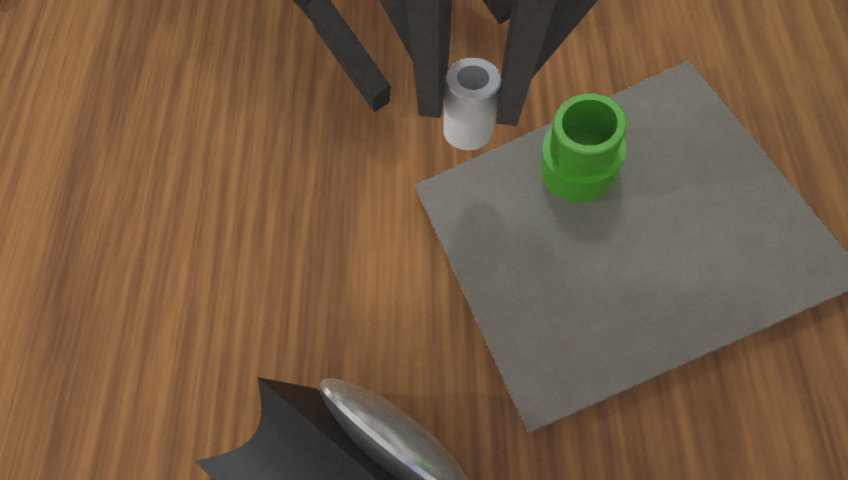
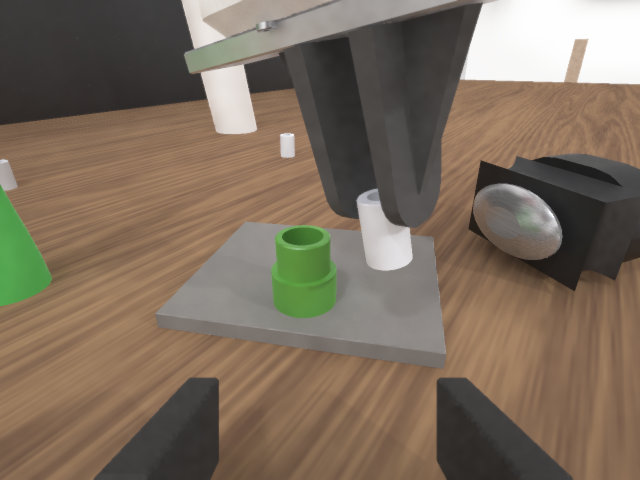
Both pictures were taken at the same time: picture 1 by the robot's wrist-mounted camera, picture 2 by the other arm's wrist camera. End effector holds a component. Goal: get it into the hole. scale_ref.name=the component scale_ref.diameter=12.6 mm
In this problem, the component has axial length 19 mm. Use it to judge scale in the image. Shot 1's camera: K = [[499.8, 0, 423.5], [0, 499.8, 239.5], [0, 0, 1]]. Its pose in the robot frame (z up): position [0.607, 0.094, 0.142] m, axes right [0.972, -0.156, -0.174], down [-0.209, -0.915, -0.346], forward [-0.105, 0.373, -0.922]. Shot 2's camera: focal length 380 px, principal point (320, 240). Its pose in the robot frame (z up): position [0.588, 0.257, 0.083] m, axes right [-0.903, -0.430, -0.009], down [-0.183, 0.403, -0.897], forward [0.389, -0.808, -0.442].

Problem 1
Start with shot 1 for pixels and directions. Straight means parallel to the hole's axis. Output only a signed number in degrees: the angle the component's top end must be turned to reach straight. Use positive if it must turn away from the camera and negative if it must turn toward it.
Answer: -6
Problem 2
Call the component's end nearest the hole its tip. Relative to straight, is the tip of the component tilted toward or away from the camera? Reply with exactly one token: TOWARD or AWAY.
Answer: TOWARD
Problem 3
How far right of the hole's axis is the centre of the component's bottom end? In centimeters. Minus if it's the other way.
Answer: -3.00
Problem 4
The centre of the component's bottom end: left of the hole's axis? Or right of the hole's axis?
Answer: left
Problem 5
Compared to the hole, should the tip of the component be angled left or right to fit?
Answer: Right.
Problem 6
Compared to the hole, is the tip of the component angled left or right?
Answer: Left.
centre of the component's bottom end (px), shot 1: (467, 129)
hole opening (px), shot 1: (589, 122)
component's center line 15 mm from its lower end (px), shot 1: (472, 88)
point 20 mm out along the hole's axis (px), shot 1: (601, 69)
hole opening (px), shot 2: (302, 235)
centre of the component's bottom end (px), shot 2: (389, 258)
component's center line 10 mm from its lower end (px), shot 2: (384, 225)
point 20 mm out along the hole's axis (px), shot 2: (300, 174)
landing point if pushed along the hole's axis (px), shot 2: (388, 262)
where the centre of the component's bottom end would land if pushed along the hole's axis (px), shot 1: (468, 132)
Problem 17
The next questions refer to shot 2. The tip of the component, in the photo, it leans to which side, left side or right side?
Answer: right
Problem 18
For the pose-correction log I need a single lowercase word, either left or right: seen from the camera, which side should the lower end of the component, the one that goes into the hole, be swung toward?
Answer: left
